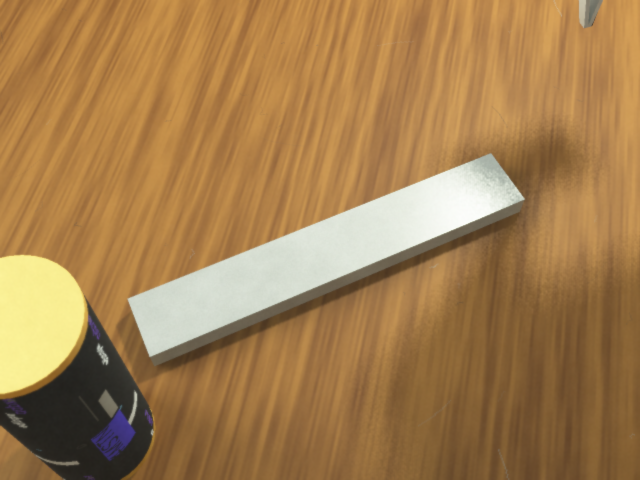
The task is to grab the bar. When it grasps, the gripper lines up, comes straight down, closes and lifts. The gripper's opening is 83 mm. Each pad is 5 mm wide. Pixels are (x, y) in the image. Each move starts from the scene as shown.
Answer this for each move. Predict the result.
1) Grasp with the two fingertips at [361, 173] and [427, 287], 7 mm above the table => It's held firmly, and lifts cleanly.
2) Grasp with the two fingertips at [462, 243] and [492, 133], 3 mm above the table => It slips out as the fingers close.
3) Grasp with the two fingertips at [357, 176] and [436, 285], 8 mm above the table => It's held firmly, and lifts cleanly.
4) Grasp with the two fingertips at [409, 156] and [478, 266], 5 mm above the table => It's held firmly, and lifts cleanly.
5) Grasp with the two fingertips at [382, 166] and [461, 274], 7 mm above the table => It's held firmly, and lifts cleanly.
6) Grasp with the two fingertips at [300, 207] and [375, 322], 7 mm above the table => It's held firmly, and lifts cleanly.
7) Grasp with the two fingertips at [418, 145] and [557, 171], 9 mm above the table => It slips out as the fingers close.
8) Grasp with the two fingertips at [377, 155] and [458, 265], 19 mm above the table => The fingers miss it, and close on air.
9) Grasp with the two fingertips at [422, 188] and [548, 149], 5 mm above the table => A finger hits the bar on the way in.
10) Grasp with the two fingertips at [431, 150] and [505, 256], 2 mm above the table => It's held firmly, and lifts cleanly.
